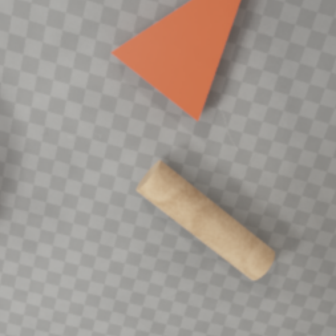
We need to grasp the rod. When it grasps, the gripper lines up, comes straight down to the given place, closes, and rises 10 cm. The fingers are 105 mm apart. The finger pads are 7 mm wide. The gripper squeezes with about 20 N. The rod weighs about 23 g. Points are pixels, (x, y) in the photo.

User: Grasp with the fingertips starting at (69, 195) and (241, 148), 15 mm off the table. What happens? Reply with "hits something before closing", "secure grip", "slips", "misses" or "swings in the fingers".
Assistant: slips
